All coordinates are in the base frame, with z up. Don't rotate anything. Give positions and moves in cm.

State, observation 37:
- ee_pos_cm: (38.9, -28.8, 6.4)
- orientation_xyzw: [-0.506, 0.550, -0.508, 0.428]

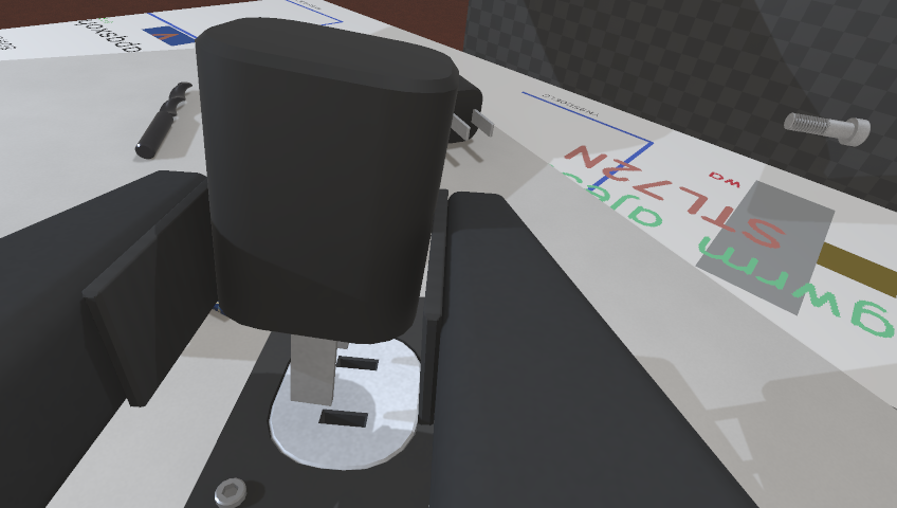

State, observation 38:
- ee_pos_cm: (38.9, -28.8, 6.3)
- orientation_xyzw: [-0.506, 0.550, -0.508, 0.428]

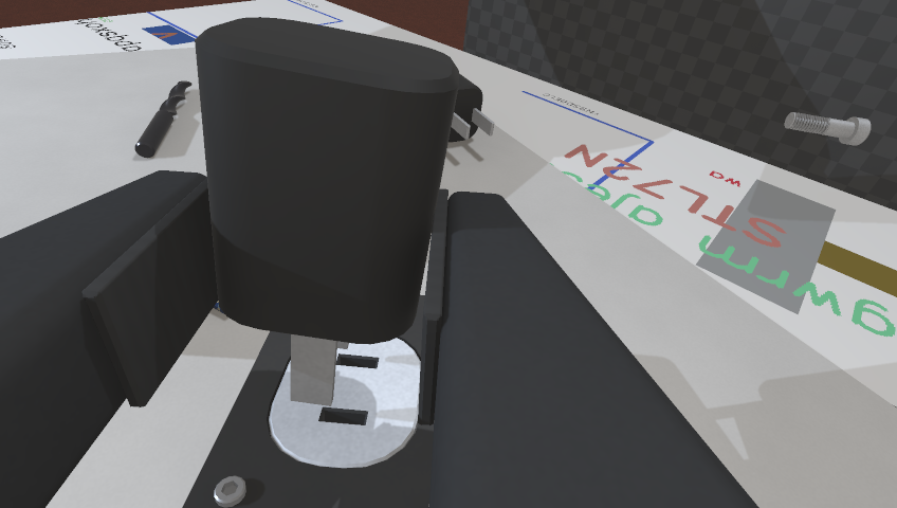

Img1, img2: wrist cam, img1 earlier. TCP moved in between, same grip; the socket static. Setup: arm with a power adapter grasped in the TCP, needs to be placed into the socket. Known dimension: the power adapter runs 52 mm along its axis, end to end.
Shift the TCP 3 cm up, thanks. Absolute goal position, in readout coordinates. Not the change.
(38.9, -28.8, 9.3)
